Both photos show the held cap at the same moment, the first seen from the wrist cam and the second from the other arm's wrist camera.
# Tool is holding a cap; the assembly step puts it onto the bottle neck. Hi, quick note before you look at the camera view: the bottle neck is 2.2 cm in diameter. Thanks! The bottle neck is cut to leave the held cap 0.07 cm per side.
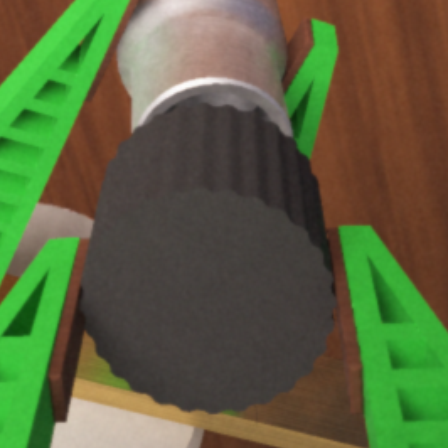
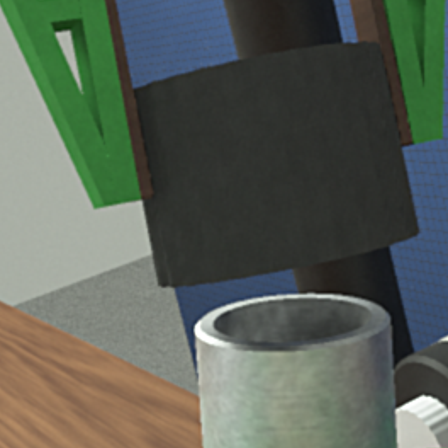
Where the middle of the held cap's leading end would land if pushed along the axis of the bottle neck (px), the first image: [206, 166]
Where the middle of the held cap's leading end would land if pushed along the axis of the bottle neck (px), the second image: [293, 326]
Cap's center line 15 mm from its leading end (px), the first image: [208, 272]
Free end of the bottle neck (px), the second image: [292, 318]
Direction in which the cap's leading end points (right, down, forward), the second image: [0.20, 0.98, -0.08]
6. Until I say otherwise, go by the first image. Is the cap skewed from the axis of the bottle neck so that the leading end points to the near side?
No
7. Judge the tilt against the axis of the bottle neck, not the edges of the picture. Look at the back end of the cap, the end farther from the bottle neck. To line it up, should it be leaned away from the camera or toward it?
Away
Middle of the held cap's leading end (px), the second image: [288, 258]
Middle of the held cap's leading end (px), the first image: [210, 204]
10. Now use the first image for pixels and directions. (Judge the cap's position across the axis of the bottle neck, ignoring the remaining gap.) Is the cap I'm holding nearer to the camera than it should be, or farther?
It's farther than it should be.
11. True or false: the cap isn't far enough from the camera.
False
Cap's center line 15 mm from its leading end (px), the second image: [261, 123]
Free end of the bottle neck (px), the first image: [213, 147]
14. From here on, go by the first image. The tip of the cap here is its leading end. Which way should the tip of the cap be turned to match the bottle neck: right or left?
Left
